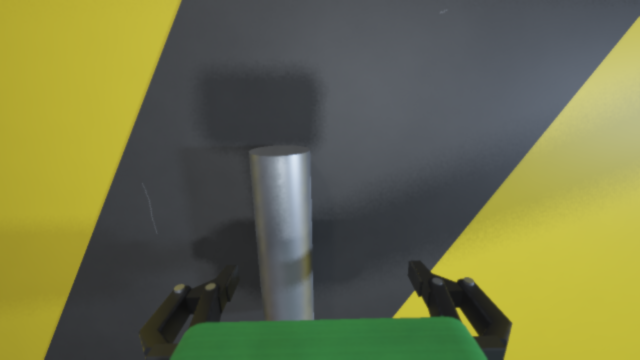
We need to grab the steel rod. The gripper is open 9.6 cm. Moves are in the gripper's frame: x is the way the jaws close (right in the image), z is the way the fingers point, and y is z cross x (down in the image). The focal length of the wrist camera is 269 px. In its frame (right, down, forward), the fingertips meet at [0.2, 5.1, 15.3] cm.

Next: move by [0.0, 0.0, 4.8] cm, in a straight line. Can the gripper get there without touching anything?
No.

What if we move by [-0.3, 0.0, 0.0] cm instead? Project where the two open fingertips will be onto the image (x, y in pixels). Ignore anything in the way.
[234, 272] and [403, 268]
